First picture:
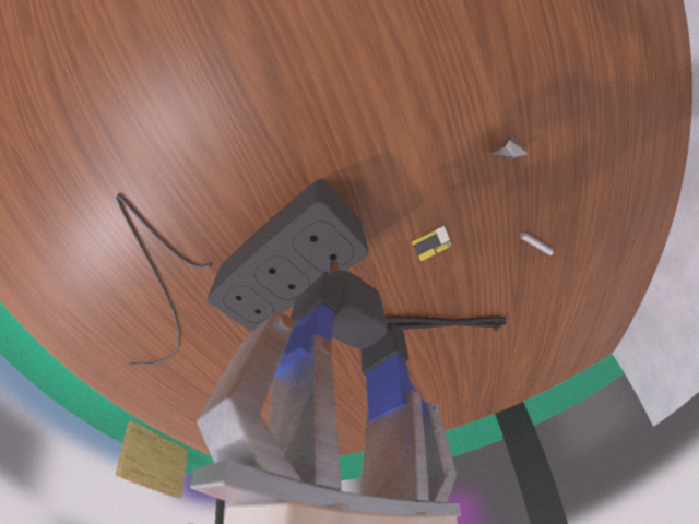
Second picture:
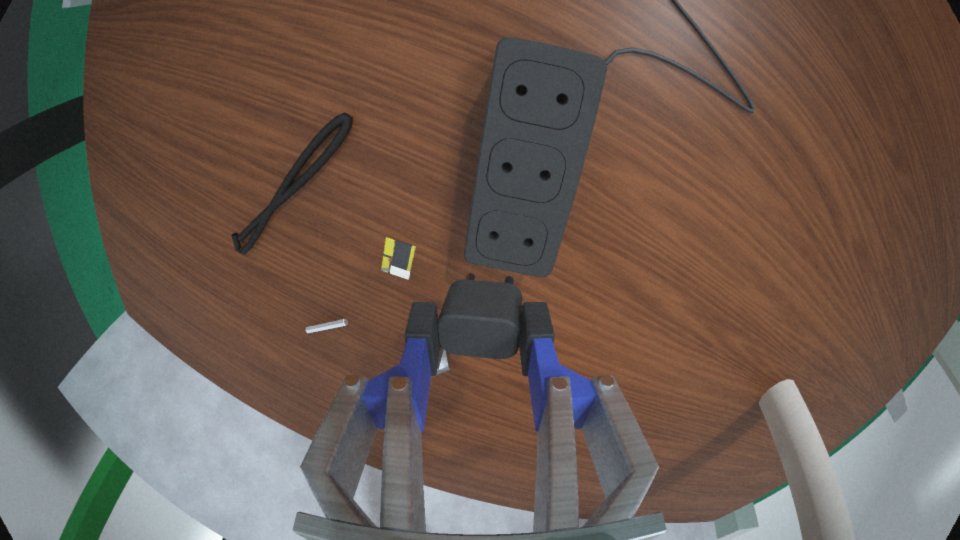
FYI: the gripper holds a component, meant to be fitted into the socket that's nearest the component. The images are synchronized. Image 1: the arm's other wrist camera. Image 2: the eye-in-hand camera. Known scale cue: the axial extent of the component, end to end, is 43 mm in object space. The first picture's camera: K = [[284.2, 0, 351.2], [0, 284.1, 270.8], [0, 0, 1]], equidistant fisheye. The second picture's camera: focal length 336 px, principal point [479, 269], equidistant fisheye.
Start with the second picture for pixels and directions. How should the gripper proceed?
Twist the component 9 degrees clockwise, as seen from its tail end. Move the component 8 mm right and 9 mm closer to the camera. Then slide it straight in.
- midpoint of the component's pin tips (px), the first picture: [346, 271]
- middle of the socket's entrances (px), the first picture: [324, 248]
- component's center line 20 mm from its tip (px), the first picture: [349, 295]
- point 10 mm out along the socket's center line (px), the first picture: [324, 257]
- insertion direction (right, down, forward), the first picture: [-0.09, -0.62, 0.78]
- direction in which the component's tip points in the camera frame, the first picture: [-0.10, -0.62, 0.78]
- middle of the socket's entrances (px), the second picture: [511, 239]
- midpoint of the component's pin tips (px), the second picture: [489, 277]
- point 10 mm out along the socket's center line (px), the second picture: [510, 248]
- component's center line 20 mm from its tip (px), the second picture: [484, 303]
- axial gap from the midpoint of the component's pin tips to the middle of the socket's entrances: 25 mm
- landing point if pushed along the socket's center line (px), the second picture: [494, 252]
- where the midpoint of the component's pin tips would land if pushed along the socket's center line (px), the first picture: [343, 247]
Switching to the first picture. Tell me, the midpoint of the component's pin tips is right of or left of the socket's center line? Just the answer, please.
right
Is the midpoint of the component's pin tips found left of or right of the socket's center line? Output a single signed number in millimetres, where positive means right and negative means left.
12
